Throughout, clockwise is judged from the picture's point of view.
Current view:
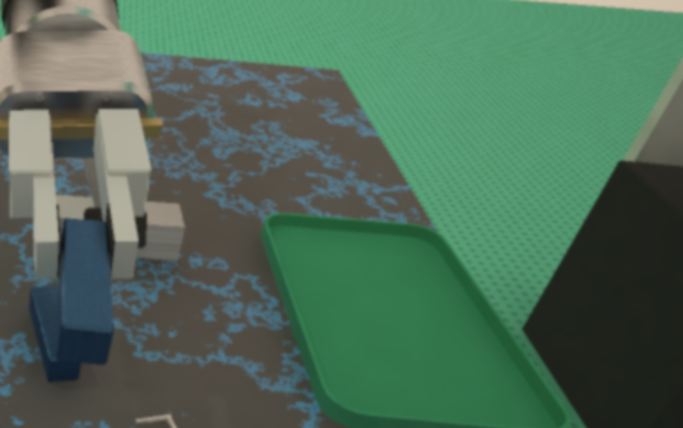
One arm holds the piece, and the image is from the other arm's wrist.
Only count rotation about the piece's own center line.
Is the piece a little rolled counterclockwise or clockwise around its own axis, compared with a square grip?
Clockwise
